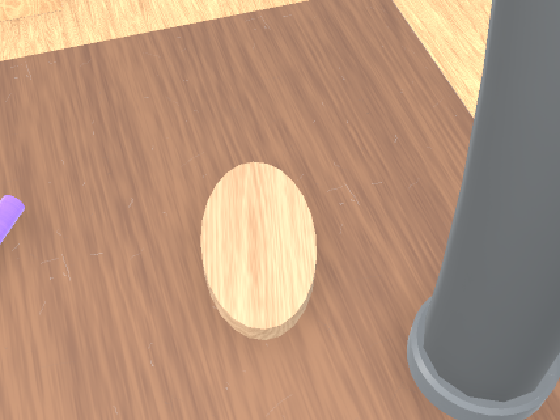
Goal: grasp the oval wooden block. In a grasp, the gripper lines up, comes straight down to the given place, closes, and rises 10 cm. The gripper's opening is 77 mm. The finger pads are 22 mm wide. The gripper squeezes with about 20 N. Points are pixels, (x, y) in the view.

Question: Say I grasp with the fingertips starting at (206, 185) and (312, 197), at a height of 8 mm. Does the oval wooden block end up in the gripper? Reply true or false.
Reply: true
